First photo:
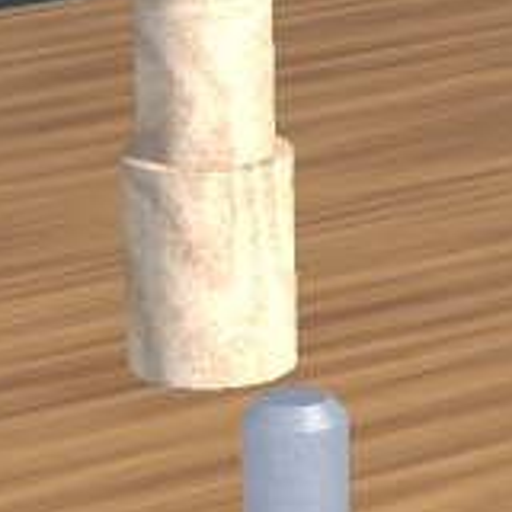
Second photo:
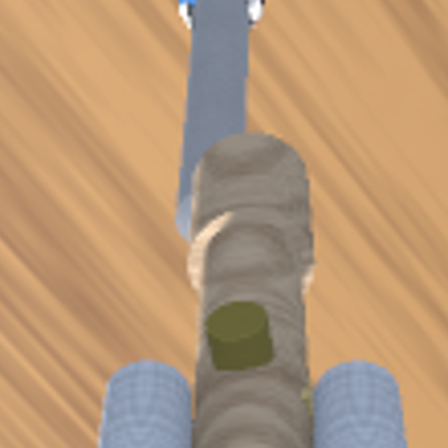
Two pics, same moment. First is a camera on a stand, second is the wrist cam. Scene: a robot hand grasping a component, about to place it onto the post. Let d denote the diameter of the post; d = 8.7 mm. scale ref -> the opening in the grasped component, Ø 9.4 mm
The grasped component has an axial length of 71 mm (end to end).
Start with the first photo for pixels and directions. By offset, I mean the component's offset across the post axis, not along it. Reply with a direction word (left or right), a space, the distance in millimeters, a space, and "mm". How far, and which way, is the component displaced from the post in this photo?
left 6.7 mm
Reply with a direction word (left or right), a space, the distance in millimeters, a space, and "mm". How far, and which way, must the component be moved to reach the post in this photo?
right 6.7 mm
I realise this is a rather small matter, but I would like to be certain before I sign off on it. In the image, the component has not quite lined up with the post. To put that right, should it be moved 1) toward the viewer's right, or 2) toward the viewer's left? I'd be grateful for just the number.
1
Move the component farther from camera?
No
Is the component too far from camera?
Yes
